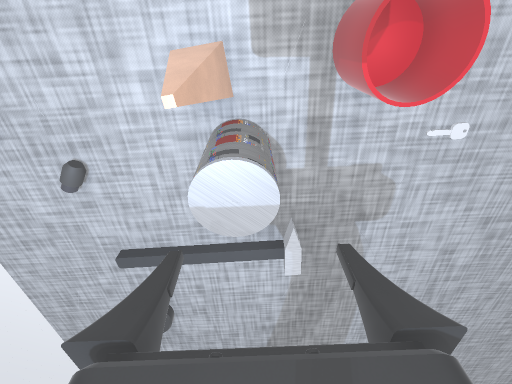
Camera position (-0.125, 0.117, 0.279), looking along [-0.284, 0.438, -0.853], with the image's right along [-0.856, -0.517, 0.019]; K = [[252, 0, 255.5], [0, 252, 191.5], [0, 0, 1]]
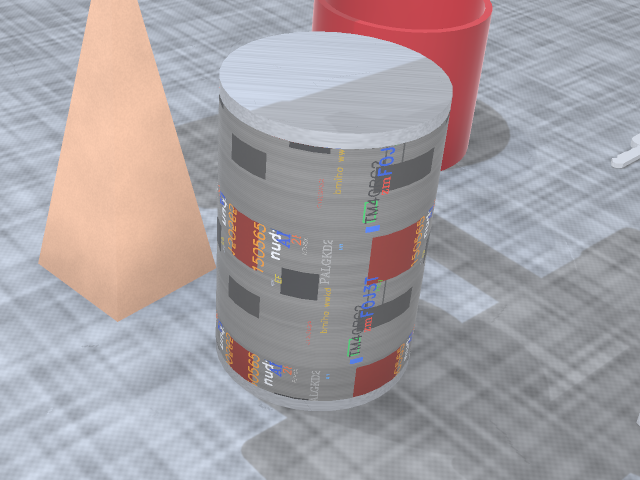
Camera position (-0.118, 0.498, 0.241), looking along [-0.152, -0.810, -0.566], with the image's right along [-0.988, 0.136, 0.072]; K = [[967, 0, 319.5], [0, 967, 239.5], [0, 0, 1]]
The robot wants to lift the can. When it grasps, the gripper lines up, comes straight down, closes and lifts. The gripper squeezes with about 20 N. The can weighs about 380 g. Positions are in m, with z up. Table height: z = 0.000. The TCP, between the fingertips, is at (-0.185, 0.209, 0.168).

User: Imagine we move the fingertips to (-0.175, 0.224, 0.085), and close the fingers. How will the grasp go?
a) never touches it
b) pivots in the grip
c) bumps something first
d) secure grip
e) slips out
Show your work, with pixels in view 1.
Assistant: Open fingertips: (186, 193) and (290, 188)
Their height above the table: 0.085 m
Way in: clear.
The fingers overlap it by 0.025 m from their tips.
Width at the pads: 0.073 m
Once gripped, the pads press on it about 5° from head-on.
Weight: about 380 g
Center of mass: (237, 171), 0.005 m horizontally from the middle of where it's gripped
The pads can hold that.
Answer: d

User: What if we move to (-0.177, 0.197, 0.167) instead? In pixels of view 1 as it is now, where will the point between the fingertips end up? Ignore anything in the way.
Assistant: (258, 231)

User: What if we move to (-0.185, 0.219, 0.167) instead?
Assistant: (251, 259)

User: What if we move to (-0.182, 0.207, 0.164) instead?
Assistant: (256, 242)

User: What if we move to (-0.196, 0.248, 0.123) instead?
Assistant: (244, 245)

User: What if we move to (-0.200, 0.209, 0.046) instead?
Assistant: (267, 171)

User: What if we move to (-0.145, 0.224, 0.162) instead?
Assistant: (189, 235)

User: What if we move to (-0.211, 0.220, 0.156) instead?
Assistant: (282, 261)

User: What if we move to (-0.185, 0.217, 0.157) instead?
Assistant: (253, 246)
